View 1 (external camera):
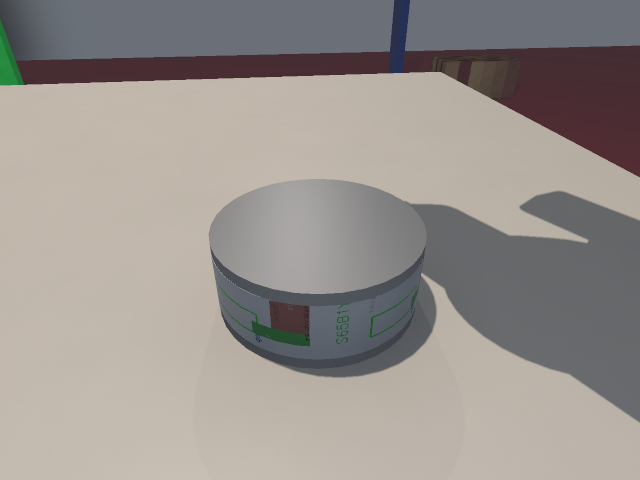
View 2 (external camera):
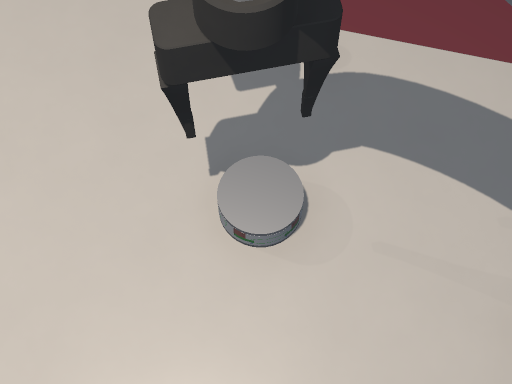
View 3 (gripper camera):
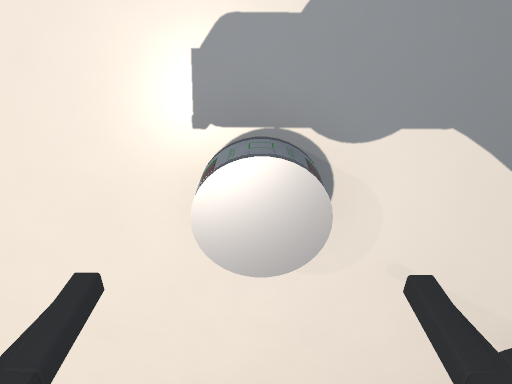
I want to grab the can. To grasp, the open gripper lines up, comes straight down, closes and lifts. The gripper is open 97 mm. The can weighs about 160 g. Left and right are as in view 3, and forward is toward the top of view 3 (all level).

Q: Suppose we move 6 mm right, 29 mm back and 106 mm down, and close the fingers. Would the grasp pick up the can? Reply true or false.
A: true

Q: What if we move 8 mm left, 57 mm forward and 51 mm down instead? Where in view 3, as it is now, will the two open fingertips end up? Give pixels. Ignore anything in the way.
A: (106, 73) and (360, 75)

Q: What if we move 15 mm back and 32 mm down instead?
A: (141, 256) and (367, 257)
